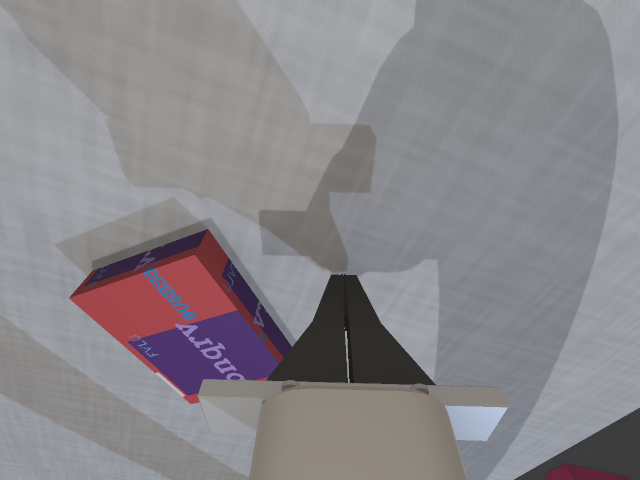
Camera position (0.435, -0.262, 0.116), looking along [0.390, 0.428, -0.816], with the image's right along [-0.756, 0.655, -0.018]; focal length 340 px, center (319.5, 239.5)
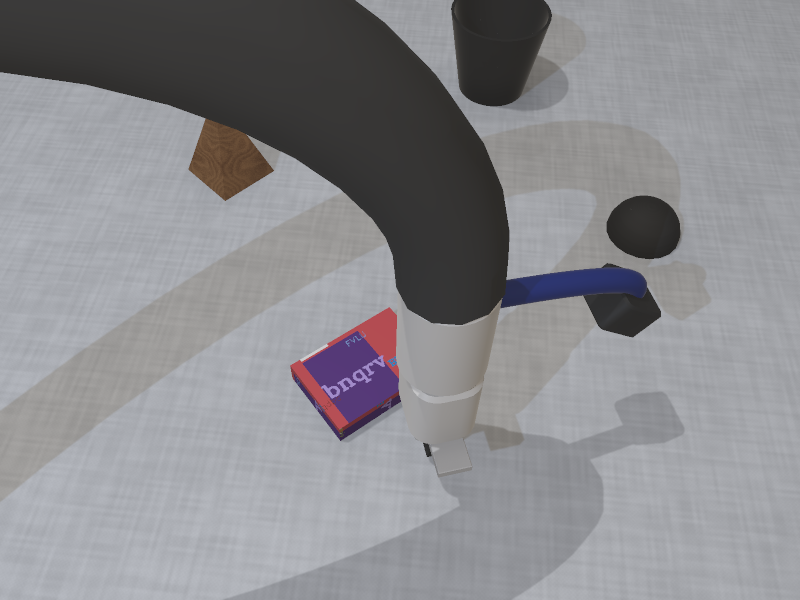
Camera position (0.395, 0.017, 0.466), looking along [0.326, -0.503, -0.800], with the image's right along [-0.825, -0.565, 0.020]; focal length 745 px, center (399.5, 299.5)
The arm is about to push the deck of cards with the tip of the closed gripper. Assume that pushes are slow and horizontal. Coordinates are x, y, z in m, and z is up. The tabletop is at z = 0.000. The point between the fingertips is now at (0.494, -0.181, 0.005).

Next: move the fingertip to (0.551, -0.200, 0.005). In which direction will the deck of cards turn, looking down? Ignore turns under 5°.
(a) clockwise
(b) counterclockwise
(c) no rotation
c

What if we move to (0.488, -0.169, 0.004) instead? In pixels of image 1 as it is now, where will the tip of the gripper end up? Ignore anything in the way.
(372, 288)
